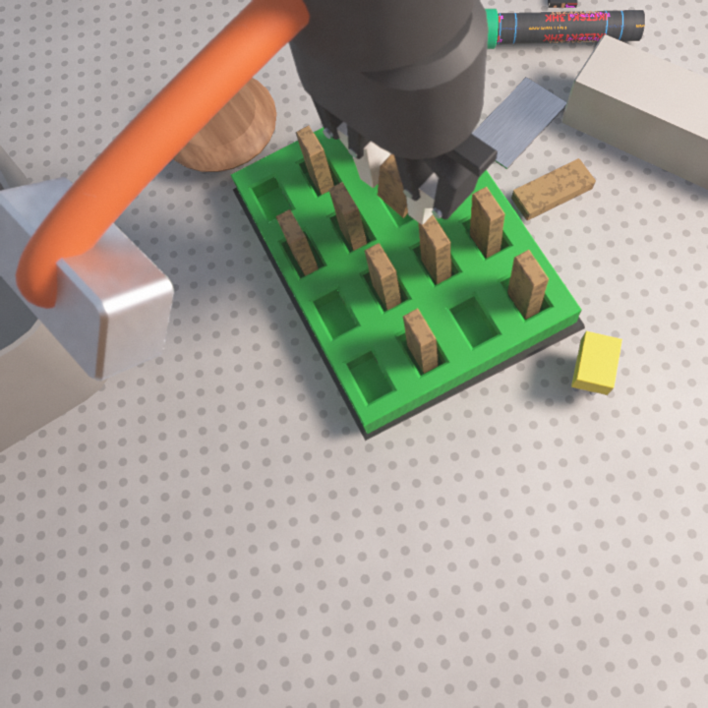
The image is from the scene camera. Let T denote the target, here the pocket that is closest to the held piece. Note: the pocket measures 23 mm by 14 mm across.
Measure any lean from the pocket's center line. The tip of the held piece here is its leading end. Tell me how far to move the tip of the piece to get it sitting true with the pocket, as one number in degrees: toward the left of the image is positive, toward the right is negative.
-5°

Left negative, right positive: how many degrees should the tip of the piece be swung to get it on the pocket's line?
5°

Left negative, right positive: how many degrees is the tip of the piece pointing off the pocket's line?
-5°

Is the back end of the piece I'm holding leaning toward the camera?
Yes.

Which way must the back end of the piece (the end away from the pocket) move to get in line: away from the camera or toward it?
Away from the camera

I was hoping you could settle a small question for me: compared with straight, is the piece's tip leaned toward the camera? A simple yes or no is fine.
No

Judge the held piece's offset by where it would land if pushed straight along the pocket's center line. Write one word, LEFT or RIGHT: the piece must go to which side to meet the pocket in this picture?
RIGHT

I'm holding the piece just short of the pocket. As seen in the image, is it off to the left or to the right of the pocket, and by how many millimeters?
To the left, 2.2 mm

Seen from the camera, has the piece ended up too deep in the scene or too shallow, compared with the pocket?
Too shallow

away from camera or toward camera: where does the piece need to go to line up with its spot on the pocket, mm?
away from camera, 11.7 mm

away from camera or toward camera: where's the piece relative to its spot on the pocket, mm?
toward camera, 11.7 mm

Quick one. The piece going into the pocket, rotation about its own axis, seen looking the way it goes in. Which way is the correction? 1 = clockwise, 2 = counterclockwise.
1

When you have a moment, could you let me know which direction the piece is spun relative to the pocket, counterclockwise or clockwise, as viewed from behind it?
Counterclockwise

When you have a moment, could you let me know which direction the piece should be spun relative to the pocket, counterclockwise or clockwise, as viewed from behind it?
Clockwise
